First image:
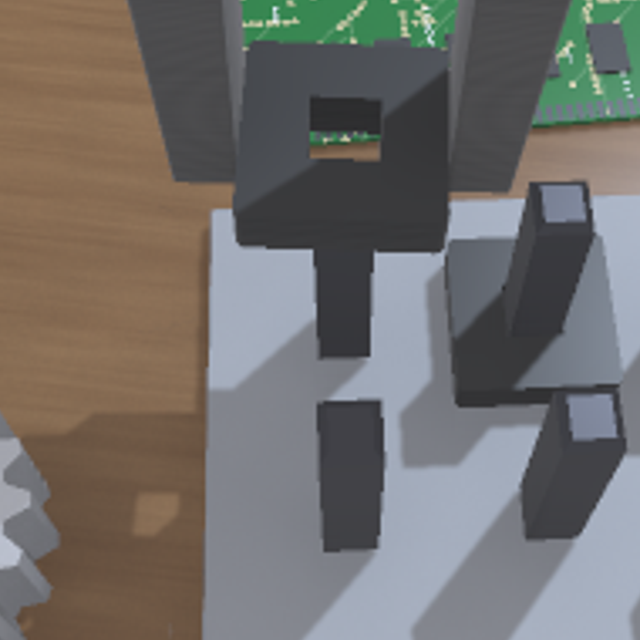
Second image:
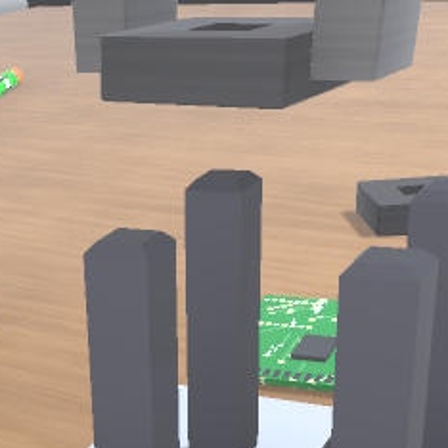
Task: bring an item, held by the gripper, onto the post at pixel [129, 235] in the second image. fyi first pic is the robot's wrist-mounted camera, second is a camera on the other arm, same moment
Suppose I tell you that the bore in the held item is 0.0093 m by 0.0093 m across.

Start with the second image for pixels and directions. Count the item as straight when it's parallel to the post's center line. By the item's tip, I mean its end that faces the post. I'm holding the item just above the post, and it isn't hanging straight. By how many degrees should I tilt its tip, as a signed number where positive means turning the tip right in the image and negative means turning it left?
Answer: 2°
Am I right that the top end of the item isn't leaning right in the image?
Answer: No
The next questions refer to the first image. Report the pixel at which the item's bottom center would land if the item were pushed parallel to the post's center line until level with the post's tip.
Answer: (344, 202)
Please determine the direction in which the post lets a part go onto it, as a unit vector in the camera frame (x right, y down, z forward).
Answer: [-0.06, 0.53, 0.84]
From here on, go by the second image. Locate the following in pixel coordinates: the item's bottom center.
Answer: (229, 91)
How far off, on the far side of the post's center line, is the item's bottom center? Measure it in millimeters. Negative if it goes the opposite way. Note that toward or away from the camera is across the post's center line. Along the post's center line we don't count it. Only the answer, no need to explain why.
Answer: 29.8
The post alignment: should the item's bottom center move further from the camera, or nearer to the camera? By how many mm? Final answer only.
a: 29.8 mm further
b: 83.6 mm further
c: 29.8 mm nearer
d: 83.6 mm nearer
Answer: c
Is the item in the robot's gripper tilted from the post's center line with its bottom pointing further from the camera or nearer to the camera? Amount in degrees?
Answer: Nearer, 2°
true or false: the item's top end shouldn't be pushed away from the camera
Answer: true
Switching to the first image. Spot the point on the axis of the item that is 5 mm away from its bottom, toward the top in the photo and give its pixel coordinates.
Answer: (344, 142)
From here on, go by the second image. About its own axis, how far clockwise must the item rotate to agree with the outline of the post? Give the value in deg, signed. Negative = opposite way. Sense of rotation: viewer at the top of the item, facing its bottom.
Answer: -4
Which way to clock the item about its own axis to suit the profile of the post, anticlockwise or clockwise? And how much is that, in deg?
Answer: Anticlockwise, 4°
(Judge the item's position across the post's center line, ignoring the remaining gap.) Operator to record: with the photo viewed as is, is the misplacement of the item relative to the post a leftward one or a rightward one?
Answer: Rightward
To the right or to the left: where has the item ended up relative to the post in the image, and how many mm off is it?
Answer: To the right, 13.1 mm
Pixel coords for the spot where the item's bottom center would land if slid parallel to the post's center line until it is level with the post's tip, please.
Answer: (228, 172)
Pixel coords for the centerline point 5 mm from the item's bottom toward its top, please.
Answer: (230, 53)
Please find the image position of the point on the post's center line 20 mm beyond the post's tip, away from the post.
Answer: (122, 64)
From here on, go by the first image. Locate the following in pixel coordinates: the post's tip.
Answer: (350, 428)
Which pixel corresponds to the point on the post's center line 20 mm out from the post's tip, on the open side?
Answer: (351, 371)
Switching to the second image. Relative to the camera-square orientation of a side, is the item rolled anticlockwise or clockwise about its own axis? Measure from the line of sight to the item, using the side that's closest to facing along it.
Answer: Clockwise
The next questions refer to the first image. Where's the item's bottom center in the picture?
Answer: (344, 162)
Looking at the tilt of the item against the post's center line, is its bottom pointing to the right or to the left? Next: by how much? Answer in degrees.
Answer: Left, 1°
